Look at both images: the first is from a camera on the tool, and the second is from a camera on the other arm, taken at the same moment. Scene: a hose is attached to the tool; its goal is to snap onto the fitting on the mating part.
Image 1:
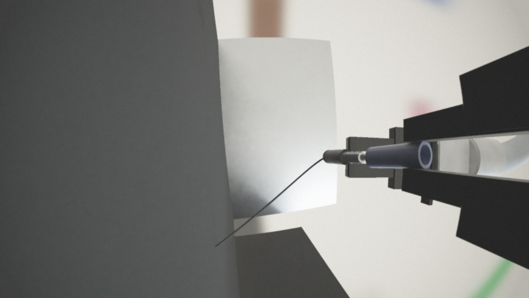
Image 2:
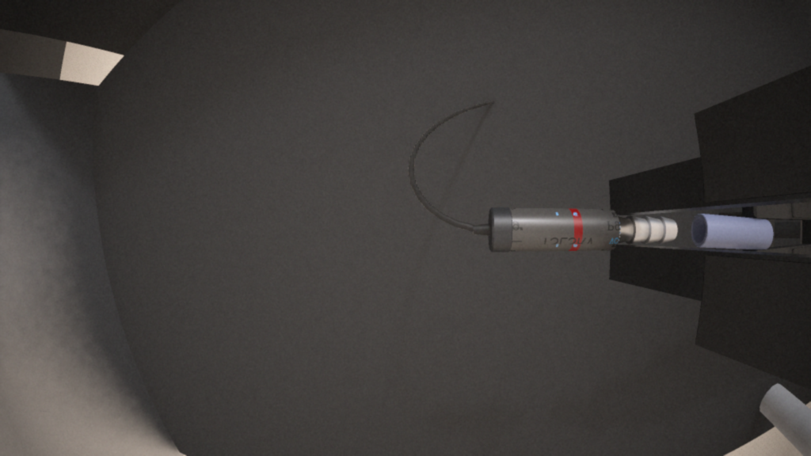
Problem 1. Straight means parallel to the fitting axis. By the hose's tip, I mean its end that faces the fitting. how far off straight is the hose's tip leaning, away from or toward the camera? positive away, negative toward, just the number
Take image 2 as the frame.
+8°
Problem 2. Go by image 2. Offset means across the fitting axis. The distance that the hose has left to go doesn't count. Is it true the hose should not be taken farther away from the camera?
Yes
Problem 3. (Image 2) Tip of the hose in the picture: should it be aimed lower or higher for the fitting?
lower
